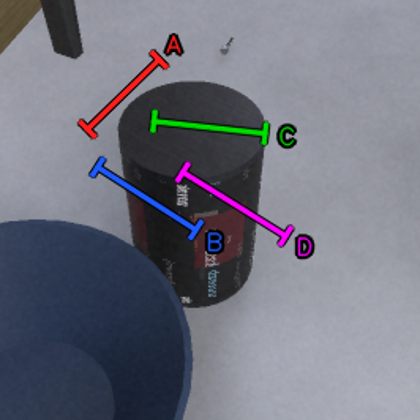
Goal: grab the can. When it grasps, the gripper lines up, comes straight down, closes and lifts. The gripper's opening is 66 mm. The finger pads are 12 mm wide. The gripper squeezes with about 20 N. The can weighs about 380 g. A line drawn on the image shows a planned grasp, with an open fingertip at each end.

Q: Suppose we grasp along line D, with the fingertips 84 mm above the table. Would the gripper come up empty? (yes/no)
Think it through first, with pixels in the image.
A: Open fingertips: (182, 172) and (285, 236)
Way in: a finger hits the can at (172, 140).
Answer: yes
